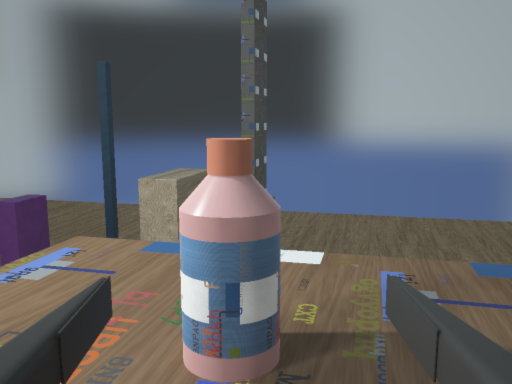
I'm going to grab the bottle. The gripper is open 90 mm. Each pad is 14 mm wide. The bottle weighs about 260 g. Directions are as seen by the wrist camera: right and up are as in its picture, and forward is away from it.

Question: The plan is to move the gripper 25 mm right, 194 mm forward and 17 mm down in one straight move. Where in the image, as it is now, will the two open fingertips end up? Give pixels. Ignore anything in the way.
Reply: (226, 259) and (347, 258)

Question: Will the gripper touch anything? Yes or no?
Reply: Yes

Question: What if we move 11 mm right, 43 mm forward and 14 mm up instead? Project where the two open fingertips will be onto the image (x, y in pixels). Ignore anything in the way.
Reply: (168, 240) and (382, 238)

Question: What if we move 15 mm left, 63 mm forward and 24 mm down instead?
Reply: (120, 317) and (314, 315)

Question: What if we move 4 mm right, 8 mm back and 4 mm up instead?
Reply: (117, 288) and (407, 286)
